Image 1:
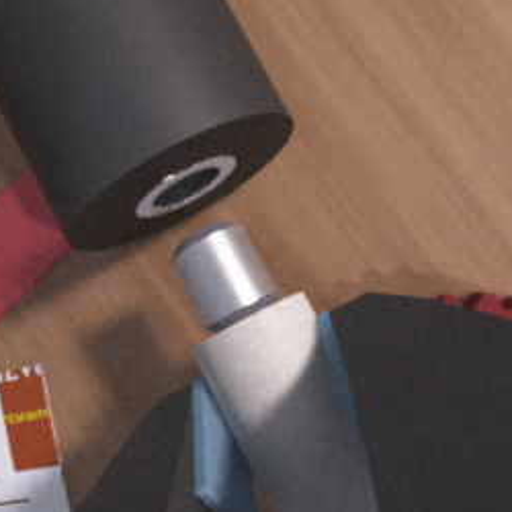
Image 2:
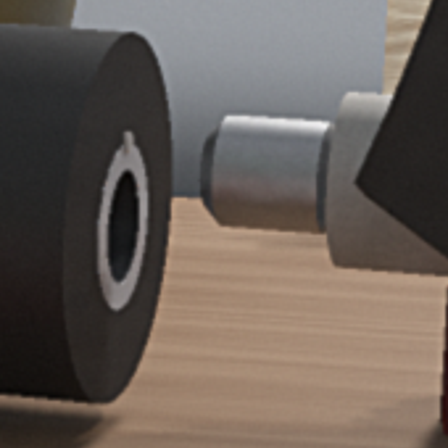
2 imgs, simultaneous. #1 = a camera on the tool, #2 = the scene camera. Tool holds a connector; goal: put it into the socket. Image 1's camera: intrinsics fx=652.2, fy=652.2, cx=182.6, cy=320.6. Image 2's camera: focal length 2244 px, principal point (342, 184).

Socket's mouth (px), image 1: (186, 188)
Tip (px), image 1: (201, 235)
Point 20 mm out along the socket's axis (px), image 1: (246, 302)
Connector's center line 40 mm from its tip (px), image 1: (334, 489)
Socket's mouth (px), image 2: (123, 226)
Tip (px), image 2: (209, 169)
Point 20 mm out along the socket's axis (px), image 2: (312, 242)
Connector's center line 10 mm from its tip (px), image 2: (305, 176)
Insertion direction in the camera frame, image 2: [-0.98, -0.08, 0.19]
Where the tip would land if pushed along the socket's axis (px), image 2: (125, 163)
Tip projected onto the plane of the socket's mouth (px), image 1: (172, 181)
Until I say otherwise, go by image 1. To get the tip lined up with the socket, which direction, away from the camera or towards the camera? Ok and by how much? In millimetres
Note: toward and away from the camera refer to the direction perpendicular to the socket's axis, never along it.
Away, 6.5 mm
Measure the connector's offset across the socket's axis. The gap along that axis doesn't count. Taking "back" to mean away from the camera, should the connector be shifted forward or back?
back
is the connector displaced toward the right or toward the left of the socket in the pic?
toward the left
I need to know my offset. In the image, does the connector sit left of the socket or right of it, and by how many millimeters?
Left of it, 1.3 mm
